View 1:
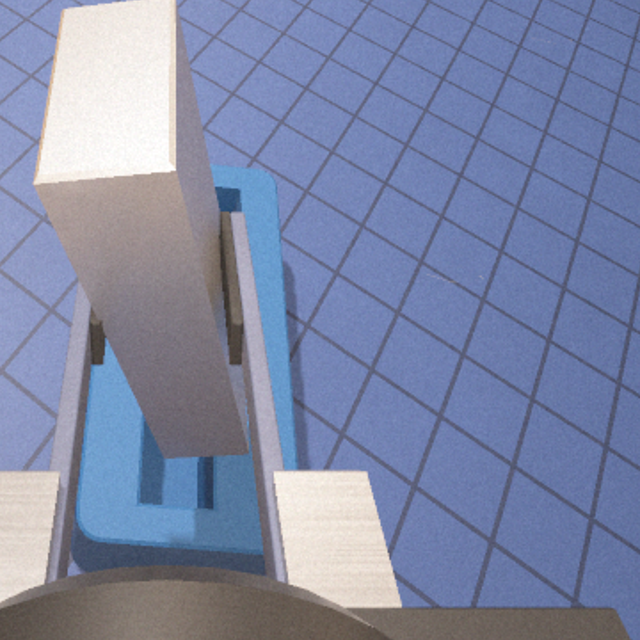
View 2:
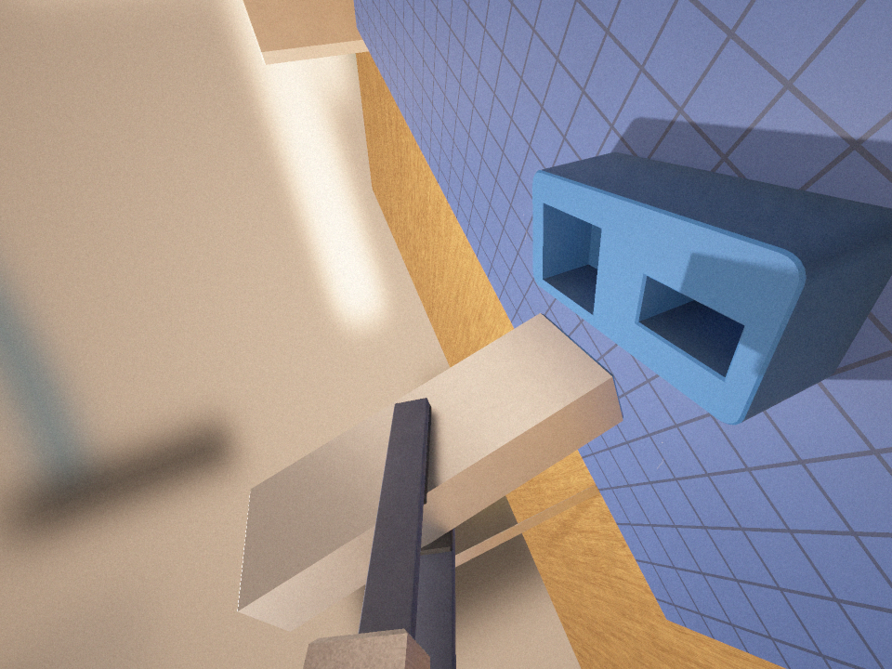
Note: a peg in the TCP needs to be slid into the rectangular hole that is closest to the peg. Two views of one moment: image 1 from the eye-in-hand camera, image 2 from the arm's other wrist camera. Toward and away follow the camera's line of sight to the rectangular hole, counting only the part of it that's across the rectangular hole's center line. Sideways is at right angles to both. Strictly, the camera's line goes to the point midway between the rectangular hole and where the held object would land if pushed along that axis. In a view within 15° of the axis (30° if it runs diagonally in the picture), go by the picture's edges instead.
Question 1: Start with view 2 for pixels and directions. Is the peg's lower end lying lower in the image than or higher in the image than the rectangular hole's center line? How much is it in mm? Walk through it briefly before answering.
Tip at (581, 361), rectangular hole at (681, 324)
Gap along the axis ≈ 43.3 mm
Pushed straight in, it lands at (680, 321)
Its miss has a component of 3.1 px toward the top of the picture
Scale that way ≈ 2.83 px/mm
Offset = 3.1 / 2.83 = 1.1 mm
Answer: 1.1 mm higher
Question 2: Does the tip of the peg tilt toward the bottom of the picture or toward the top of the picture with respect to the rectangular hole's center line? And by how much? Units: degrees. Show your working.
Tip at (581, 361)
50 mm back along its center line: (452, 441)
If it were straight, that would be at (442, 417)
The difference has a component of 27.0 px toward the bottom of the picture
At about 3.28 px/mm, that's 27.0 / 3.28 = 8.2 mm
Its rear end leans asin(8.2 / 50) = 9° that way, so its tip points toward the top of the picture
Answer: 9° up
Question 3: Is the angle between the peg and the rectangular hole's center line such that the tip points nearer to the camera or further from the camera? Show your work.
If it were straight, the peg would be seen about 60° from end-on
It's seen about 75° from end-on
Its rear end leans 75 - 60 = 15° further from the camera, so its tip points nearer to the camera
Answer: nearer
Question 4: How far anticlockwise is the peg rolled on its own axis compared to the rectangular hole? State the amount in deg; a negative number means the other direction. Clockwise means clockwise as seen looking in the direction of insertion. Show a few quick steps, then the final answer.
Across its tip, its midline runs from (551, 333) to (618, 396)
Matched to the rectangular hole, that would run from (550, 332) to (618, 397)
So it's rolled about 2° anticlockwise
Answer: 2
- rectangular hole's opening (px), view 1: (179, 431)
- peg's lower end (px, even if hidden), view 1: (204, 378)
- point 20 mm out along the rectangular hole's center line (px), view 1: (188, 409)
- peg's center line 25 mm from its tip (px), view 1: (191, 335)
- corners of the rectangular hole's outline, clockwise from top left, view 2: (644, 276), (742, 326), (723, 378), (636, 322)
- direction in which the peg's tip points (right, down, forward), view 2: [0.86, -0.52, 0.06]
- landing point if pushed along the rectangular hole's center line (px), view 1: (182, 429)
